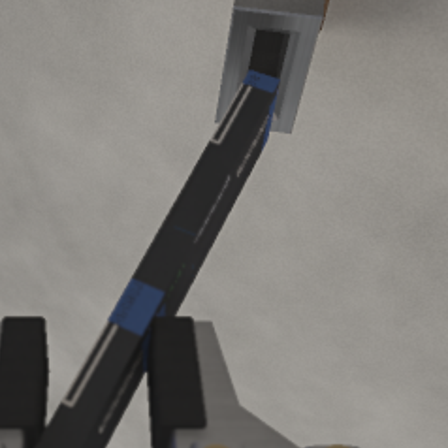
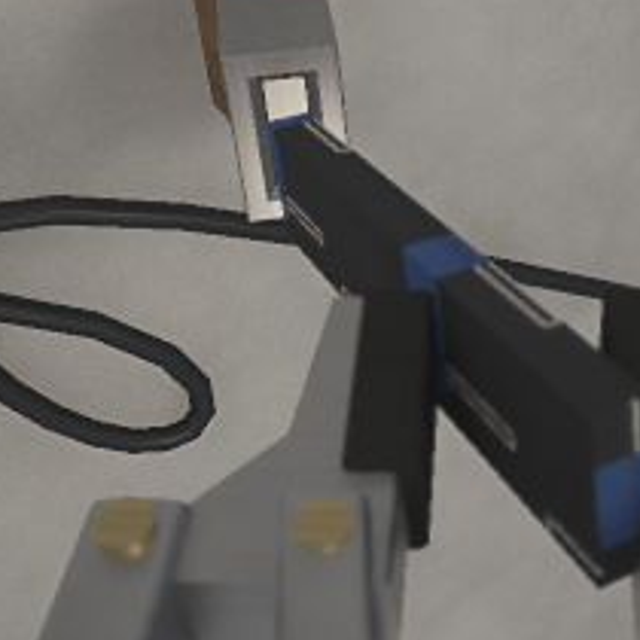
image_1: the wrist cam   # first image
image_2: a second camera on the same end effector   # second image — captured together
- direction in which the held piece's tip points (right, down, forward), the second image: [-0.47, -0.36, 0.81]
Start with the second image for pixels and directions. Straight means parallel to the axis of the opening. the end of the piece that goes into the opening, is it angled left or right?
left
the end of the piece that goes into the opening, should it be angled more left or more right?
right
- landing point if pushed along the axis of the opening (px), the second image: (291, 139)
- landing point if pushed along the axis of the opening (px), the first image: (264, 75)
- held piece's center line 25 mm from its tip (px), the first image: (203, 209)
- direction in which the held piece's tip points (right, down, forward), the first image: [0.47, -0.80, 0.37]
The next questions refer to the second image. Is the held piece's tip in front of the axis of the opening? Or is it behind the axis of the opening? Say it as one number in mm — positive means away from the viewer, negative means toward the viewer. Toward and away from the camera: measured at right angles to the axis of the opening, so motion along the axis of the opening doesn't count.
0
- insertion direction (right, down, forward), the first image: [0.23, -0.78, 0.58]
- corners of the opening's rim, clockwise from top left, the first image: (255, 34), (290, 38), (272, 113), (240, 109)
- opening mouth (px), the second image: (291, 138)
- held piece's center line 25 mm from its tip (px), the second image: (363, 239)
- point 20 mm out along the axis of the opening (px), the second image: (302, 216)
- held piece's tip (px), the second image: (296, 173)
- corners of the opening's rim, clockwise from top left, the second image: (260, 86), (307, 81), (320, 186), (276, 192)
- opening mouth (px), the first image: (264, 75)
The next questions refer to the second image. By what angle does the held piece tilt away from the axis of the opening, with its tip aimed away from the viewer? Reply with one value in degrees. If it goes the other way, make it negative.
11
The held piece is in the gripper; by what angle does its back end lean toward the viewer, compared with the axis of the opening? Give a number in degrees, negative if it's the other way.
11
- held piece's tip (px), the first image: (259, 106)
